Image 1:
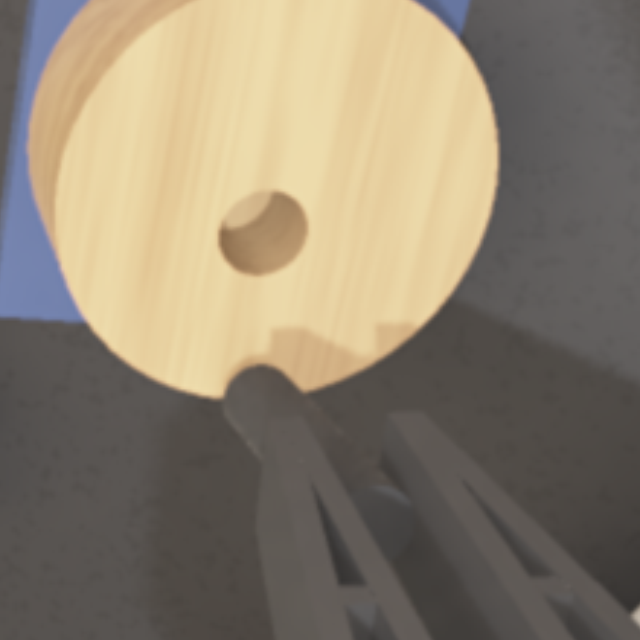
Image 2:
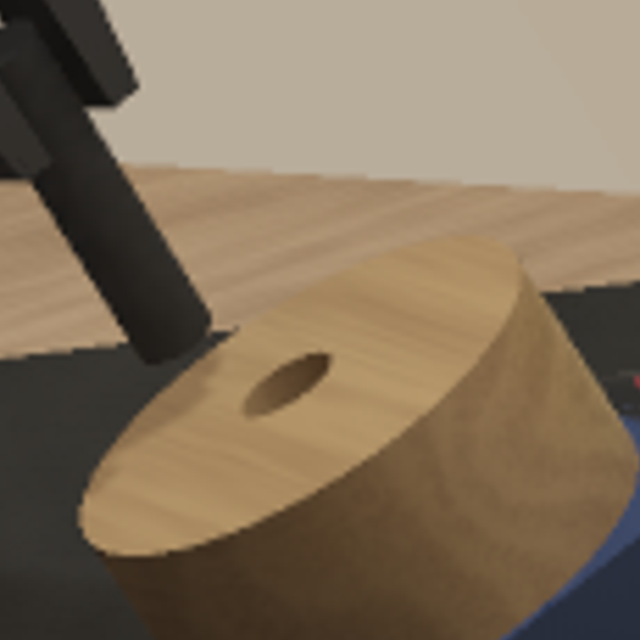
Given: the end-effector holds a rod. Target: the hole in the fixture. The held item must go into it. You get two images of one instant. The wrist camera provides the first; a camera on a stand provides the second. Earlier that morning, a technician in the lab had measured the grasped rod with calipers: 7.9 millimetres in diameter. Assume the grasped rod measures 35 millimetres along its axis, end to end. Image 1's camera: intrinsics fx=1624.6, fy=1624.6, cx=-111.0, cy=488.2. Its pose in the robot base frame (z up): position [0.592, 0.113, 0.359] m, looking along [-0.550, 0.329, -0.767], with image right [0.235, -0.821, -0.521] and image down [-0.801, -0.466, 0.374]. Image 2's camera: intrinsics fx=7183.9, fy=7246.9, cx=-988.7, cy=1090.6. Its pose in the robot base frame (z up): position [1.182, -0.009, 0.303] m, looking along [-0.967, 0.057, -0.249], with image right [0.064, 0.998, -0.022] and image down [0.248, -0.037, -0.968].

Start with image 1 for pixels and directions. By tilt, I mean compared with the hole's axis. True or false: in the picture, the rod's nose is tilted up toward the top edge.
False
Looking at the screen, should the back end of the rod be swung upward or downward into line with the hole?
downward
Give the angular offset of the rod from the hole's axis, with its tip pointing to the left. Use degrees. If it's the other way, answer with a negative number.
+1
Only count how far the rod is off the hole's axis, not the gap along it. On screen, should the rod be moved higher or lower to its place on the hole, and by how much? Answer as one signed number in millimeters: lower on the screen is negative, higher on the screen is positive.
+17 mm
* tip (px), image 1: (258, 398)
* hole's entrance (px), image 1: (263, 233)
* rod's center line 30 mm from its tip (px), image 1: (351, 503)
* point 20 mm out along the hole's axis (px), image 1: (316, 309)
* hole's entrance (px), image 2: (286, 384)
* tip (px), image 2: (175, 336)
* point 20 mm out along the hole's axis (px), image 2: (174, 212)
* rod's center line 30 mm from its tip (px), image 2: (24, 91)
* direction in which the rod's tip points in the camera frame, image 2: [0.54, 0.71, 0.45]
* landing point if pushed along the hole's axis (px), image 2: (198, 371)
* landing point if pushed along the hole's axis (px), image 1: (248, 381)
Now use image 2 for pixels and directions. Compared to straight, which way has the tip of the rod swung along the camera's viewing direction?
Away from the camera
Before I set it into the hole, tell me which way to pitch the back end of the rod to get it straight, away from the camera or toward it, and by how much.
Away from the camera by 8°
